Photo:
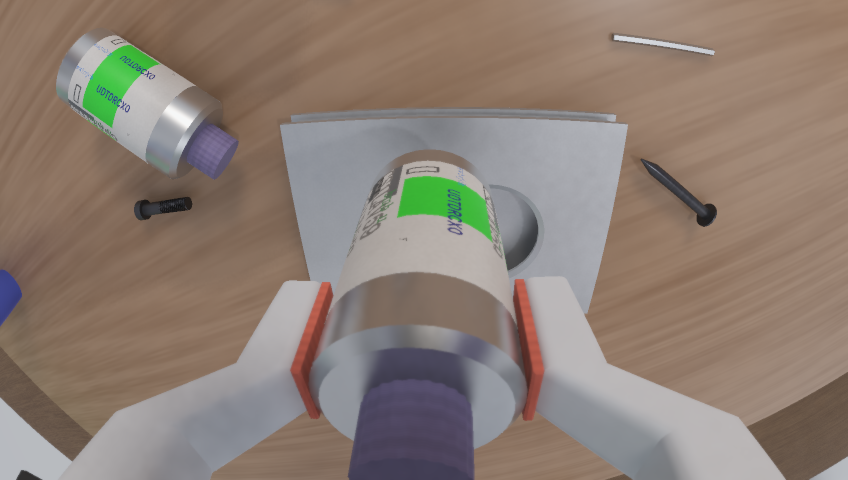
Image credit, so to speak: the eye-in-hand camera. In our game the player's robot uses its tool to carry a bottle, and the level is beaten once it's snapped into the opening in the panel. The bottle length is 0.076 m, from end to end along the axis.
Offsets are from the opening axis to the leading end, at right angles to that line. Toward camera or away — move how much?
31.9 mm away from the camera.
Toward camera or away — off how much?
31.9 mm toward the camera.
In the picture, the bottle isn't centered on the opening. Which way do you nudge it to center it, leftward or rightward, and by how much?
Rightward, 16.7 mm
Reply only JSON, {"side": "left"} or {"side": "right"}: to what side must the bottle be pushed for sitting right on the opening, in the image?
{"side": "right"}
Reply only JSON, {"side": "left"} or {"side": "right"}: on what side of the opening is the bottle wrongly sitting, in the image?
{"side": "left"}
